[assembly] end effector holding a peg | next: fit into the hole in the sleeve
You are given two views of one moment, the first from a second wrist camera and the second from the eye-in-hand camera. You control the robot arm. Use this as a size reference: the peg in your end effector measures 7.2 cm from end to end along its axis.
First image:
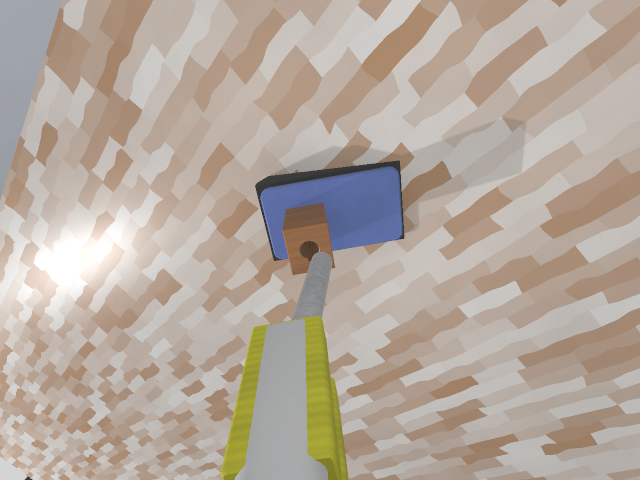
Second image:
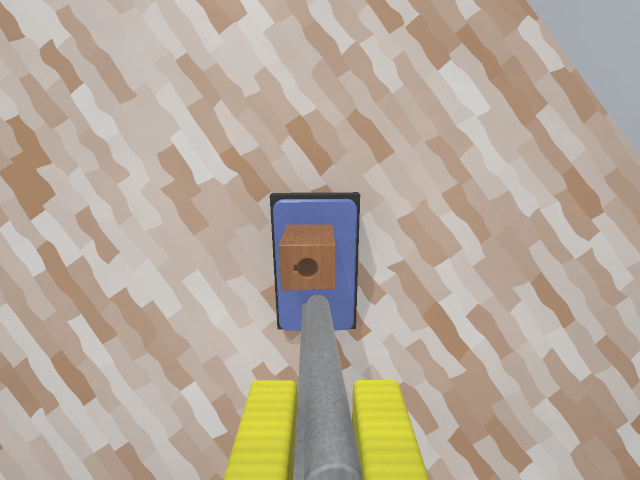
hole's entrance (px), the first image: (309, 250)
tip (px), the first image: (322, 260)
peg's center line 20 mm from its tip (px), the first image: (315, 286)
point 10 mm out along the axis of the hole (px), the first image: (310, 259)
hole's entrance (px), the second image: (307, 268)
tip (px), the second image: (317, 305)
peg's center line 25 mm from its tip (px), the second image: (320, 335)
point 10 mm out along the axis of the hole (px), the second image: (306, 278)
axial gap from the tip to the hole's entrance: 22 mm
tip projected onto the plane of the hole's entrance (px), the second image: (318, 279)
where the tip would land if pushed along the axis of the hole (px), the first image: (319, 239)
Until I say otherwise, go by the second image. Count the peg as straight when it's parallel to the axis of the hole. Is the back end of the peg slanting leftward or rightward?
It slants rightward.
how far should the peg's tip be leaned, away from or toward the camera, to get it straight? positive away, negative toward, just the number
-10°
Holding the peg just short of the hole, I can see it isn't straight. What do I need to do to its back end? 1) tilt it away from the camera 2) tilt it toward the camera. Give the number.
1
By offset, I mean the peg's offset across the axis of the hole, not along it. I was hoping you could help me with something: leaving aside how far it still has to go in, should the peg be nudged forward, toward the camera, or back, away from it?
forward
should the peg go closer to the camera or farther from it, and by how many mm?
closer to the camera, 5 mm
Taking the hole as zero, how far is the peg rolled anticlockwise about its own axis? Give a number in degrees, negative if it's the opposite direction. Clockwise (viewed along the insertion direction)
0
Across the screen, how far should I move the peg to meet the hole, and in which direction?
5 mm to the left
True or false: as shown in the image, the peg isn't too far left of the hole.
True
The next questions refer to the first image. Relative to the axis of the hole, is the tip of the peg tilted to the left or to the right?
right
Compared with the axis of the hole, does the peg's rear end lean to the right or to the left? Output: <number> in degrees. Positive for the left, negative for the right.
10
